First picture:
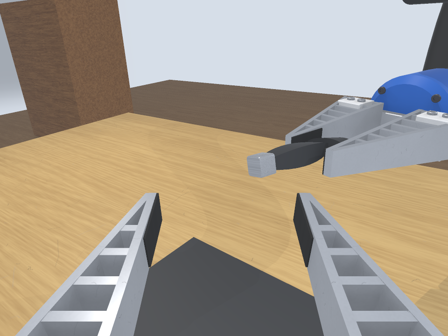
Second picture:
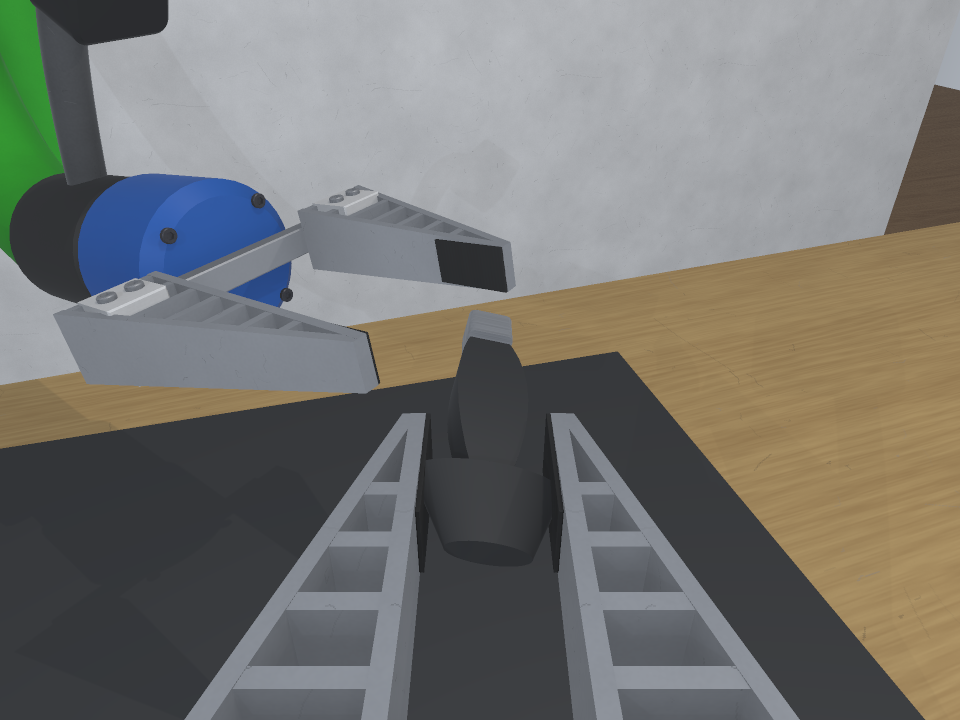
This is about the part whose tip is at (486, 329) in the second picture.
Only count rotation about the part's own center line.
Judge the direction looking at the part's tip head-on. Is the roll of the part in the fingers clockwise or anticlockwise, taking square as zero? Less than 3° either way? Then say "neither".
anticlockwise
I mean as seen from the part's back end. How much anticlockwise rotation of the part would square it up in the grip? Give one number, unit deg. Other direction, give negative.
14
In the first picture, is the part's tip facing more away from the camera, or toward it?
toward
